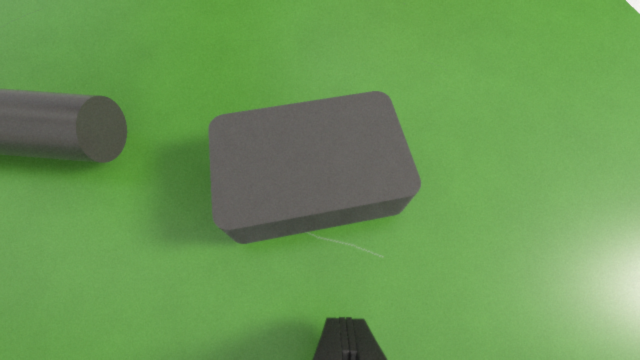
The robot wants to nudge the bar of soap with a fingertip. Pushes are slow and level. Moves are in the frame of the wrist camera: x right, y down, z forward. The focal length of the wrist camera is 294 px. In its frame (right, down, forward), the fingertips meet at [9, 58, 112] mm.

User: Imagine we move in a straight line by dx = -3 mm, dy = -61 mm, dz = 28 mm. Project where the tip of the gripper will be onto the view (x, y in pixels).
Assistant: [333, 174]

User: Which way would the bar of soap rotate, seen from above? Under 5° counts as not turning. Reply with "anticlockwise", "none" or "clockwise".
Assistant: anticlockwise

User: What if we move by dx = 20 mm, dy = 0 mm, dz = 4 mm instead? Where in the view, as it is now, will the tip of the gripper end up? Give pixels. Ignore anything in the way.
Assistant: [394, 326]
